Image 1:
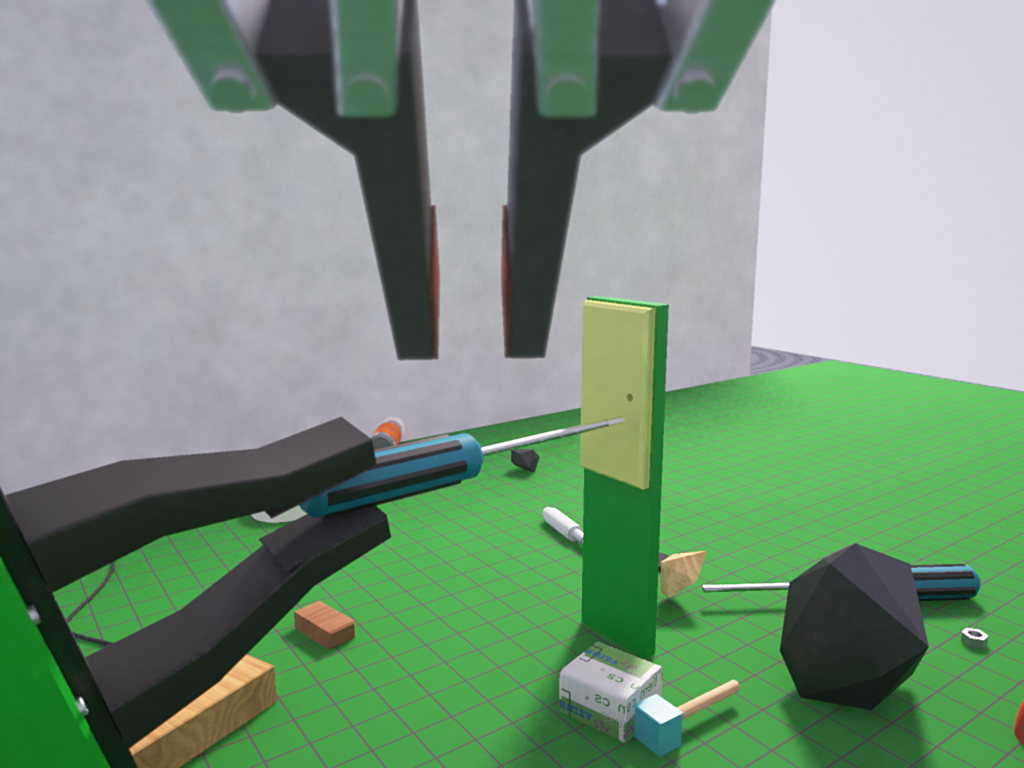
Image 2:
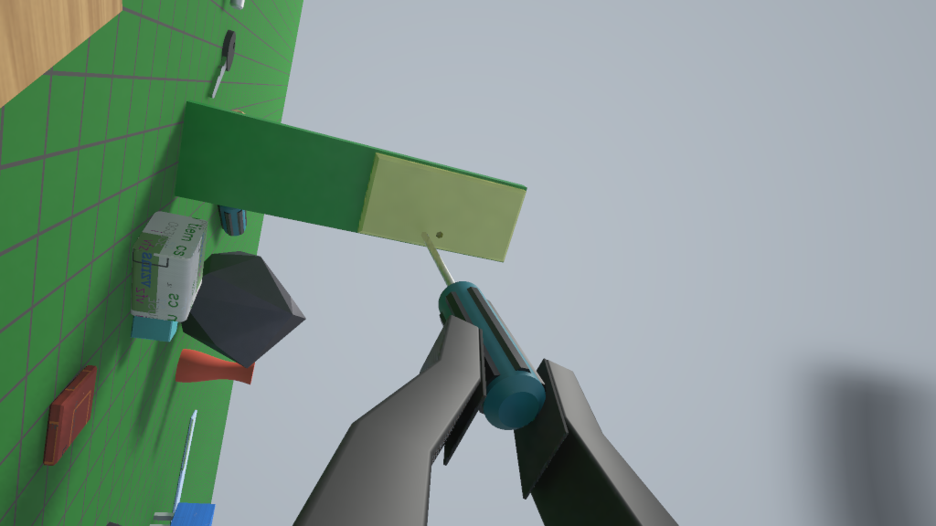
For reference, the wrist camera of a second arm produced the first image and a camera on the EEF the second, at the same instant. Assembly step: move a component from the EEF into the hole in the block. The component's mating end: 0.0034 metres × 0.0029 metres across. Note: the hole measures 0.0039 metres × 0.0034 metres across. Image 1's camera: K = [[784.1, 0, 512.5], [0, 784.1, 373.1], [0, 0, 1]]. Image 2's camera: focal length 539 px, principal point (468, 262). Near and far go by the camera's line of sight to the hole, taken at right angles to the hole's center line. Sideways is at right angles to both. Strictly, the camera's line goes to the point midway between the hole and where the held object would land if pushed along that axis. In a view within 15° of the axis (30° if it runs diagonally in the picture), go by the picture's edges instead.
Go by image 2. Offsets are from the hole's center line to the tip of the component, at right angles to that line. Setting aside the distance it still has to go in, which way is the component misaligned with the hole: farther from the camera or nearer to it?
Nearer
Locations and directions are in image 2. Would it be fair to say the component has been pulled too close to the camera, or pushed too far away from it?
pulled
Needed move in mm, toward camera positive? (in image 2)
-6.0 mm
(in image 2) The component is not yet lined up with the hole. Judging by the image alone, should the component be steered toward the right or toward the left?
Toward the right
